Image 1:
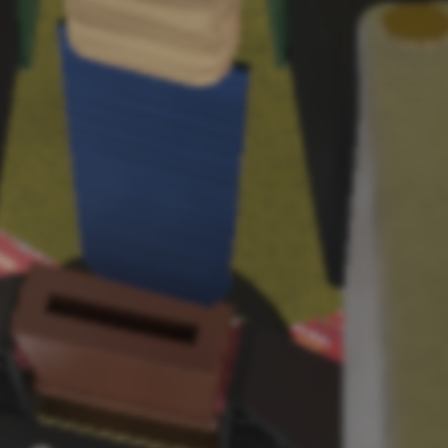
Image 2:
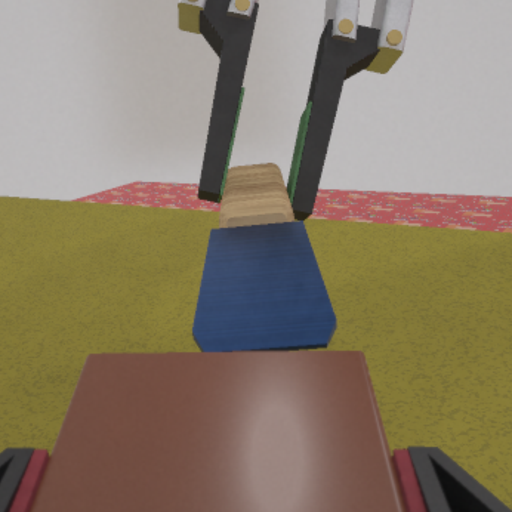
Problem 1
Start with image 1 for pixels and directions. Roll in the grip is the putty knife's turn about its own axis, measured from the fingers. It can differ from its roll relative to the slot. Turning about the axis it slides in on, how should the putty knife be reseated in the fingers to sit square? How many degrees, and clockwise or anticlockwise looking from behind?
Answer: 17.8 degrees anticlockwise

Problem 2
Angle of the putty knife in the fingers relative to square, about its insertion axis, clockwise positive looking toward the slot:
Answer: +17.8°

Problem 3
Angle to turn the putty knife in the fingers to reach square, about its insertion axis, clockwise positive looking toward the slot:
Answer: -17.8°

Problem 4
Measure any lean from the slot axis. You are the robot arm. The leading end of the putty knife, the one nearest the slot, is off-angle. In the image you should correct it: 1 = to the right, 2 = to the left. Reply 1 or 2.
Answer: 1

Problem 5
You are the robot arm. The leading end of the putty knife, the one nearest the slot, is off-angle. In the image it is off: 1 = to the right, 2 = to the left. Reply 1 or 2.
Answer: 2

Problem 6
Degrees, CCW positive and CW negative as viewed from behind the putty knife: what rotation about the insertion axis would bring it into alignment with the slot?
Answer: 3.9°

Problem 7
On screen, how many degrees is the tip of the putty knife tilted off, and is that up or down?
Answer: 9.6°, down

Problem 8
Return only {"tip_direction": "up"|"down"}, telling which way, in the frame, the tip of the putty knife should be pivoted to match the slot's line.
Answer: {"tip_direction": "up"}

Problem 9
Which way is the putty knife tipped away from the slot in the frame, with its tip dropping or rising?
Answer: dropping

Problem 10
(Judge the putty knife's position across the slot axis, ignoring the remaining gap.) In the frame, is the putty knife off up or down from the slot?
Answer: up

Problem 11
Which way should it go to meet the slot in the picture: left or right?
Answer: Left

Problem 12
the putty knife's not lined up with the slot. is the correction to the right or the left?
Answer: to the left

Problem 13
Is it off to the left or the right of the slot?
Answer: right
